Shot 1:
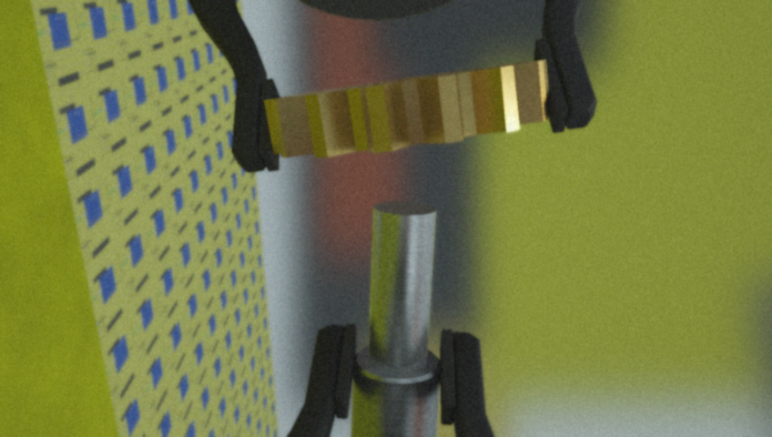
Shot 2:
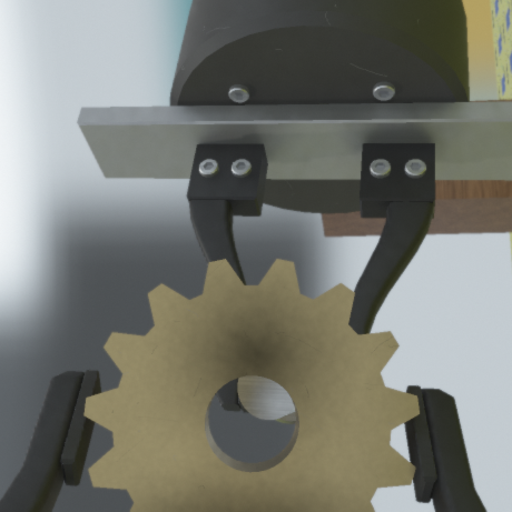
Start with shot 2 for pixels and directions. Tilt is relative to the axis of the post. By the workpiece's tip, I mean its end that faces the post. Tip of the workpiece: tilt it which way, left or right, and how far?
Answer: 10° to the right

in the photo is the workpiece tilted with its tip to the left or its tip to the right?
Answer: left

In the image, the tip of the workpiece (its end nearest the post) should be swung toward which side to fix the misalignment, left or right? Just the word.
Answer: right

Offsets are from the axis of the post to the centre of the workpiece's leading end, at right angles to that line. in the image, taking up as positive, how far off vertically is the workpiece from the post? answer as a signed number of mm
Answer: -4.3 mm

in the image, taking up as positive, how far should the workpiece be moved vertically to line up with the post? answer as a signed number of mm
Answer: +4.3 mm

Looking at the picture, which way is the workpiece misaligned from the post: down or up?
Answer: Down
